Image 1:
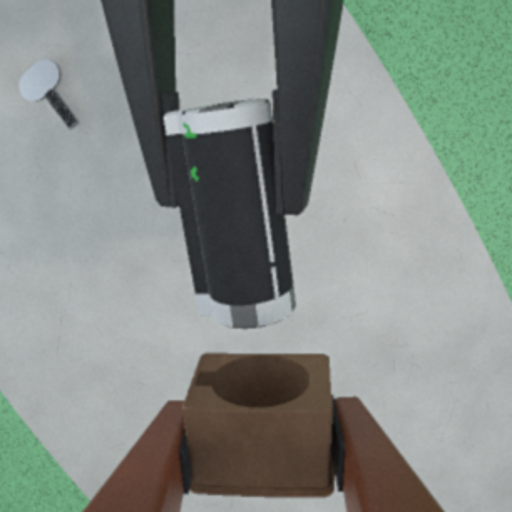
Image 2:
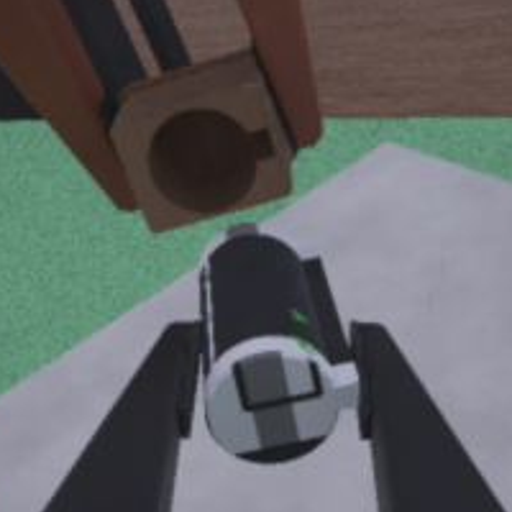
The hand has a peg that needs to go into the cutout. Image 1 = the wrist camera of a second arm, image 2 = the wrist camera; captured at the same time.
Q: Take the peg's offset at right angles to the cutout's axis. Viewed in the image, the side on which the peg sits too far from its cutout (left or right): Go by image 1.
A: Left

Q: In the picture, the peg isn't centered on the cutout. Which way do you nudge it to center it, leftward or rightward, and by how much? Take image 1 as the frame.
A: Rightward, 0.7 mm

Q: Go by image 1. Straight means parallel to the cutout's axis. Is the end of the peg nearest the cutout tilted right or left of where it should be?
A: right

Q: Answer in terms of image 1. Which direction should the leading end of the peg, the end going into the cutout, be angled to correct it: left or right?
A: left

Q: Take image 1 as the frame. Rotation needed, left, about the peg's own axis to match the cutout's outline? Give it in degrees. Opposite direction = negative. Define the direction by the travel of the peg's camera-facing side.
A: -6.3

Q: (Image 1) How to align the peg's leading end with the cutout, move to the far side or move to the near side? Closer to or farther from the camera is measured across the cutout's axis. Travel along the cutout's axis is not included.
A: near side

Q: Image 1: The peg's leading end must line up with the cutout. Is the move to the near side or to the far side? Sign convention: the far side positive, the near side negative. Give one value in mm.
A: -24.3

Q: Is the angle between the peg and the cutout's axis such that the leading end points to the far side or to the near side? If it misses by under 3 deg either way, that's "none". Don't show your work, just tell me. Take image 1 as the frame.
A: none

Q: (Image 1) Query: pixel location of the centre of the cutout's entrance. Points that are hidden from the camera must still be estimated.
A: (260, 379)

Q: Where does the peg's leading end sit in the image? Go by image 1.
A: (254, 311)

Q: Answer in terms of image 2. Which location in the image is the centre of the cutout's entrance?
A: (202, 162)

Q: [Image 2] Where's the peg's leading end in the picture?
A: (250, 269)

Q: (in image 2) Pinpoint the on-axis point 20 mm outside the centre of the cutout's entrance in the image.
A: (195, 198)

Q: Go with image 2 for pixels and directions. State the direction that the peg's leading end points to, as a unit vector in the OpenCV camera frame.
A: [-0.08, -0.48, 0.87]

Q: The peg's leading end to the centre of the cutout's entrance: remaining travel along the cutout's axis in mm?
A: 6.8 mm

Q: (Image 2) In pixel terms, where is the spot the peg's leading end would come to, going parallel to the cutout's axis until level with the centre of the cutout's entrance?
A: (251, 255)

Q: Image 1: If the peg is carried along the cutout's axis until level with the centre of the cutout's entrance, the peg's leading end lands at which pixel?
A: (255, 333)

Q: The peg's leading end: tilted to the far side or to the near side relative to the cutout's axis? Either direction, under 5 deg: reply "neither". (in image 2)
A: neither

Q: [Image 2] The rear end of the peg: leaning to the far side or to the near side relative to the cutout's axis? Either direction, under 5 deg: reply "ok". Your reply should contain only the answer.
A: ok
